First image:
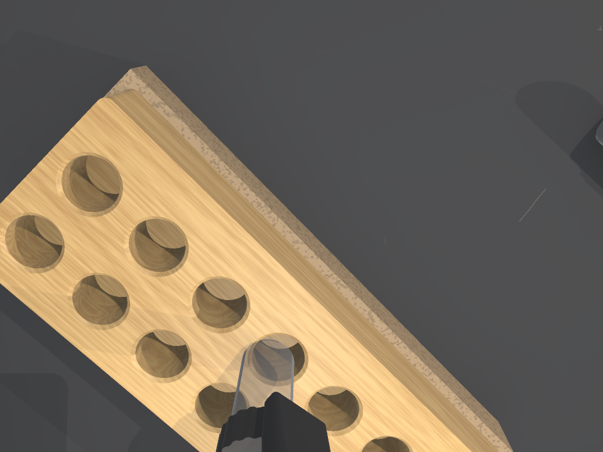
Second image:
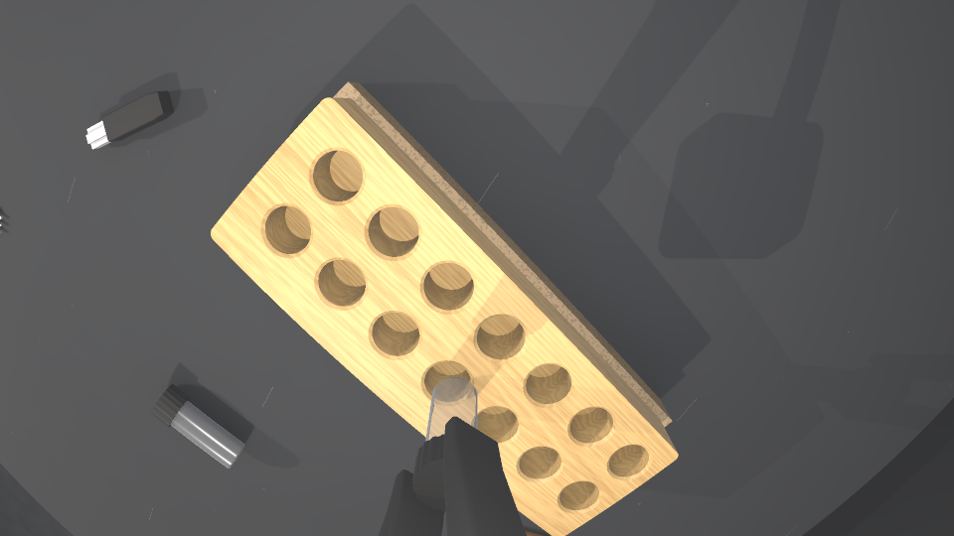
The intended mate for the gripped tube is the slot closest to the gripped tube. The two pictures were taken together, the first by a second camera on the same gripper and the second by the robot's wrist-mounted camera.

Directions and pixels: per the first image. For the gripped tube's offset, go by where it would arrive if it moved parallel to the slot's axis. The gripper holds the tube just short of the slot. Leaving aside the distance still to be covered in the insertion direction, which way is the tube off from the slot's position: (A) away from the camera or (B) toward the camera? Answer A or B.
B

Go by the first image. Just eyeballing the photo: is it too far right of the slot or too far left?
It's too far left.
